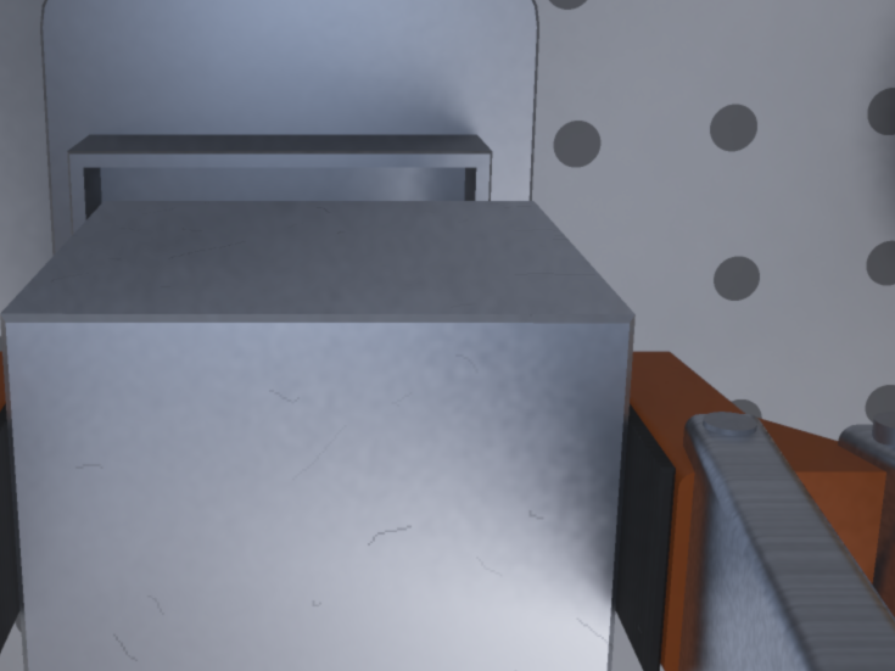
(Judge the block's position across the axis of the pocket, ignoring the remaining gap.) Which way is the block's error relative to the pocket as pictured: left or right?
Right
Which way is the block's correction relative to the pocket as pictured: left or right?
Left
